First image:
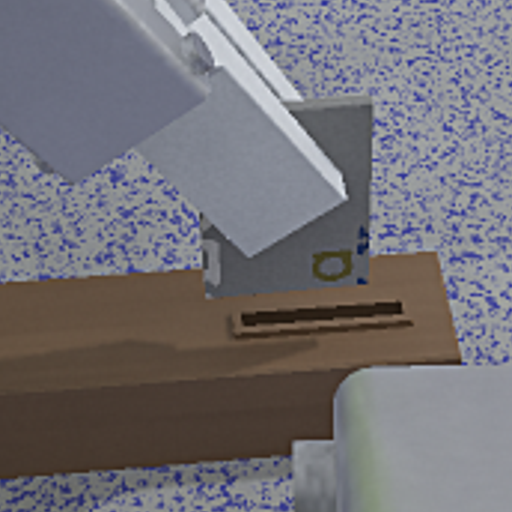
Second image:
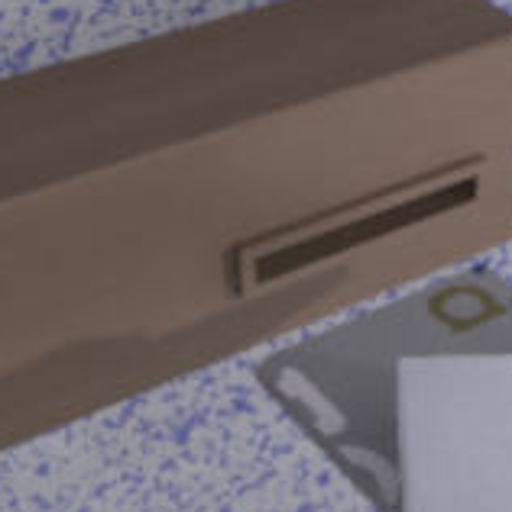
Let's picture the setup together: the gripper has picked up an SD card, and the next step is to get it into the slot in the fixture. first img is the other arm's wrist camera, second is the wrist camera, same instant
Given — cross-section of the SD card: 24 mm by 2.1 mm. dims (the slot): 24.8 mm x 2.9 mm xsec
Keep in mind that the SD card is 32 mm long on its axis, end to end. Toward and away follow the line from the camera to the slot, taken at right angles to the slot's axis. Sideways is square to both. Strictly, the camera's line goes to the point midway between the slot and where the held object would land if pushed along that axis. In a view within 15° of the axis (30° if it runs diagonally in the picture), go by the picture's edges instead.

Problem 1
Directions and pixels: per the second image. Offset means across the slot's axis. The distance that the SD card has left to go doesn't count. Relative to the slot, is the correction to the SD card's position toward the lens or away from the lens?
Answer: Away from the lens
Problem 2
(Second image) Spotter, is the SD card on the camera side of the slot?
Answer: Yes
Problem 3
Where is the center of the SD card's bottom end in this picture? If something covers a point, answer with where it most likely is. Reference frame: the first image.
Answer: (286, 287)
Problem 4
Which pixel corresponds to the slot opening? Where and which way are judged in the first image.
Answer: (322, 313)
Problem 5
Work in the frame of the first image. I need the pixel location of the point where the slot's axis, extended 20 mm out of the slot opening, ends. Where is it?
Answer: (322, 211)
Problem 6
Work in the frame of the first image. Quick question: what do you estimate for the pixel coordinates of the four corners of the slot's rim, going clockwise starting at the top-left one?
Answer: (240, 313), (400, 301), (403, 314), (242, 326)
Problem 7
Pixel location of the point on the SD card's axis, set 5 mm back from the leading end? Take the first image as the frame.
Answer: (285, 261)
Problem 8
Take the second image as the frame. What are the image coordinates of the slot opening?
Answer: (371, 227)
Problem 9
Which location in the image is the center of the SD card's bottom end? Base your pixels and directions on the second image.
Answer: (372, 317)
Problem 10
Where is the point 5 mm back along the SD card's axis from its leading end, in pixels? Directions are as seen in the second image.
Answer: (405, 347)
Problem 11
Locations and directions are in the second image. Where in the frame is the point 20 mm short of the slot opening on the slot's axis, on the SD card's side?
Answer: (508, 339)
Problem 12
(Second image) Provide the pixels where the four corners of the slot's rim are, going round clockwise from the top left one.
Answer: (254, 258), (477, 174), (476, 199), (255, 285)
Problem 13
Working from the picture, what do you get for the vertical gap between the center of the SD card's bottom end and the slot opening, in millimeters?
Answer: 8.4
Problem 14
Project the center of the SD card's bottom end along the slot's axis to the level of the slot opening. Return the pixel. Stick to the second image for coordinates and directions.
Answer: (320, 271)
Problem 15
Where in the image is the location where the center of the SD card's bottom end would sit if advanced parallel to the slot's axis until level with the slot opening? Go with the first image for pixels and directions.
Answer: (287, 328)
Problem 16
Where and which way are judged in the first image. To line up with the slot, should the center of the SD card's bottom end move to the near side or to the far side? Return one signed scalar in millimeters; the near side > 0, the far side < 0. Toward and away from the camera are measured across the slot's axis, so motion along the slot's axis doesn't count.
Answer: -3.2
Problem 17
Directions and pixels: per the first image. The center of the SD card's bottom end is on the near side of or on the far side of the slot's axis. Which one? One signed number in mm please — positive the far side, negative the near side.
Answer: -3.2
